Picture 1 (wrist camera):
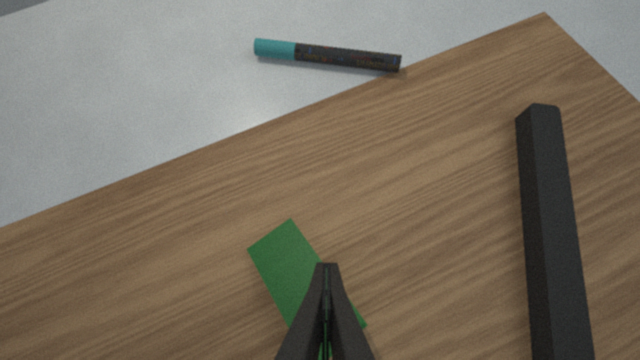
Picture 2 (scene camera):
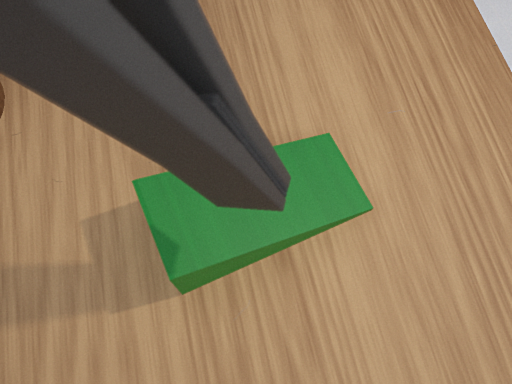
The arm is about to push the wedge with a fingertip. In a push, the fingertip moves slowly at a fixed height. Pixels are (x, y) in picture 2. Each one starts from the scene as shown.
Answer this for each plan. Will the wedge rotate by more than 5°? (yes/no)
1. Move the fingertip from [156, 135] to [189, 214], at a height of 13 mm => yes
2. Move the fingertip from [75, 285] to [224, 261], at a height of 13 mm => yes
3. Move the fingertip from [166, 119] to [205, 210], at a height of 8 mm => yes
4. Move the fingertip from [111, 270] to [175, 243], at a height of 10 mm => no
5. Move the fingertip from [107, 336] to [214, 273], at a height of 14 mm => yes
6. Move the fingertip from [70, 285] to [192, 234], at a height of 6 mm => no
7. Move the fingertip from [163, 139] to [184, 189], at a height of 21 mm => yes
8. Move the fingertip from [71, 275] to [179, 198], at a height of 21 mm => yes
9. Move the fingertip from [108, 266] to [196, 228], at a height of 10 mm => no
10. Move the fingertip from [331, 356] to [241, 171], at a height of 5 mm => yes
